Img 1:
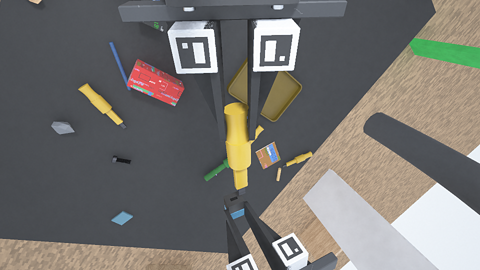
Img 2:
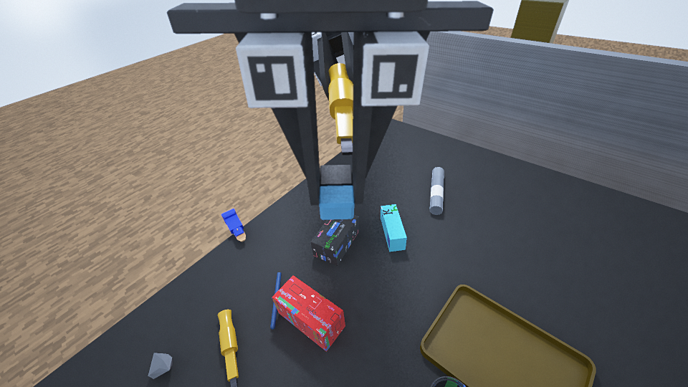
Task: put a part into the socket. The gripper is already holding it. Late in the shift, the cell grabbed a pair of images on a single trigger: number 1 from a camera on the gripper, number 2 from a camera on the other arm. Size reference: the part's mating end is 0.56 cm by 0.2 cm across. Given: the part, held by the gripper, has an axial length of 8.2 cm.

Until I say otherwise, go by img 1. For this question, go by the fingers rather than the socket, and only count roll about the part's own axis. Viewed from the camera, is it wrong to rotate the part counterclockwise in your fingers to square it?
Yes

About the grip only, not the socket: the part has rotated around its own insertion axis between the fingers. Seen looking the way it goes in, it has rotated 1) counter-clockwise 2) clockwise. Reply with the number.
1

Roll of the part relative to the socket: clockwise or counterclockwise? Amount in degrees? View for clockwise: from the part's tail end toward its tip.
Can't tell exactly from this view: somewhere between 21° clockwise and 7° counterclockwise. A closer look or another angle would help.

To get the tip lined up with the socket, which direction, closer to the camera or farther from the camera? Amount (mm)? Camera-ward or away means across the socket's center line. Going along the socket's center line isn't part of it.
1.6 mm farther

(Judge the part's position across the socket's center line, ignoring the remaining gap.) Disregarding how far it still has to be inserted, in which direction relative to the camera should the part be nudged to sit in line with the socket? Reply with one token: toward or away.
away

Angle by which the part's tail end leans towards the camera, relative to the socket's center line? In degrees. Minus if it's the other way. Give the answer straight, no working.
-1

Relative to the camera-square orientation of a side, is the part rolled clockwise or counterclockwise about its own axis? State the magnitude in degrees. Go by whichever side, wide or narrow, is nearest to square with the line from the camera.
Can't tell exactly from this view: probably between 11° counterclockwise and 52° counterclockwise. A closer look or another angle would help.

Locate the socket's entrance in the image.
[233, 198]

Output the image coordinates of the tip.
[241, 193]

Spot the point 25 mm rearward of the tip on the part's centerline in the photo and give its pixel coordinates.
[240, 173]

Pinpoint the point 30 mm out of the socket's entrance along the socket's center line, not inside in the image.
[232, 176]

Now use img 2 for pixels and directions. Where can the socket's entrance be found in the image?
[336, 173]

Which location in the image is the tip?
[347, 153]

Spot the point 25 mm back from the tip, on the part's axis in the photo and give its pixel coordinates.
[344, 123]

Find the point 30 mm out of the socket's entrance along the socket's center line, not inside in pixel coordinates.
[335, 133]

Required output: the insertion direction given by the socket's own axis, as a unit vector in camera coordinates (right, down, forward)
[0.03, 0.77, -0.64]

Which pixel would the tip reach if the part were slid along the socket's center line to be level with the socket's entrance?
[348, 167]

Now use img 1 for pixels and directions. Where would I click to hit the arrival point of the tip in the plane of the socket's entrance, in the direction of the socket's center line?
[241, 199]
